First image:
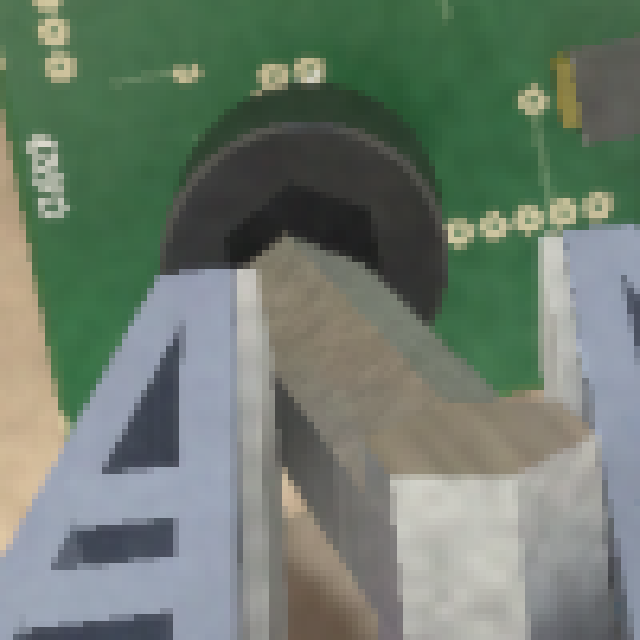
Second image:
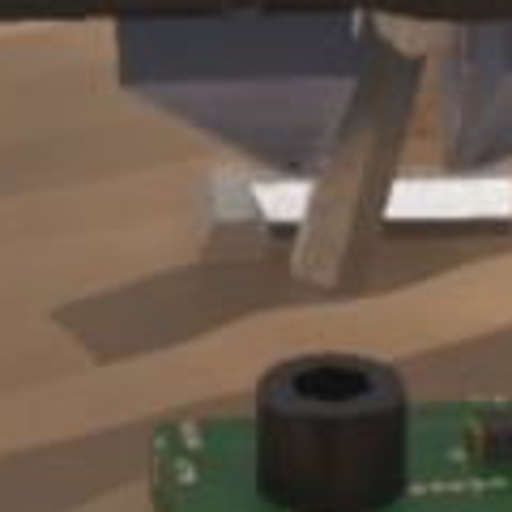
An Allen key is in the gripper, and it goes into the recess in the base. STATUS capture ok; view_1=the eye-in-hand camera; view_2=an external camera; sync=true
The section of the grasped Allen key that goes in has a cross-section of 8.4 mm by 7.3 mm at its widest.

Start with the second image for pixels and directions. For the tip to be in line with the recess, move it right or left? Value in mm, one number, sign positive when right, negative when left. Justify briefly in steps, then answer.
Tip at (327, 278), recess at (331, 384)
Gap along the axis ≈ 11.5 mm
Pushed straight in, it lands at (327, 381)
Its miss has a component of 4.3 px left
Scale that way ≈ 9.94 px/mm
Offset = 4.3 / 9.94 = 0.4 mm
=> 0.4
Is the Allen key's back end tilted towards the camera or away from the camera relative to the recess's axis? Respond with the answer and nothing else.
away
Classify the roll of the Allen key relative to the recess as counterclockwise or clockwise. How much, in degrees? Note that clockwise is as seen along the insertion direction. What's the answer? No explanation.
clockwise, 5 degrees
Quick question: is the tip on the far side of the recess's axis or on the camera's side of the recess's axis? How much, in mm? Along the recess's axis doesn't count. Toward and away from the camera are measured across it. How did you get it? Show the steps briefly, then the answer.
The second image: tip at (327, 278), recess at (331, 384)
The first image: tip at (291, 318), recess at (305, 264)
Let g be the gap along the axis, d the offset away from the second image's camera, and s the offset to the right in the second image
s ≈ -0.4 mm
In the second image it looks 10.5 mm out along the axis: 0.9 g + 0.44 d = 10.5
In the first image it looks 2.6 mm out along the axis: 0.26 g - 0.96 d - 0.05 s = 2.6
Solving: g = 11.5 mm, d = 0.4 mm
=> far side, 0.4 mm
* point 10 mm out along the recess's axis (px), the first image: (301, 319)
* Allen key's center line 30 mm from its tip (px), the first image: (463, 525)
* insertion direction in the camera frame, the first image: [-0.13, -0.07, 0.99]
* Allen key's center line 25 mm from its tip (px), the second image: (386, 50)
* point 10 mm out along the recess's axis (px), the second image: (331, 294)
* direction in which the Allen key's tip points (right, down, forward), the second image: [-0.21, 0.91, 0.36]
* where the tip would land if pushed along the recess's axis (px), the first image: (297, 255)
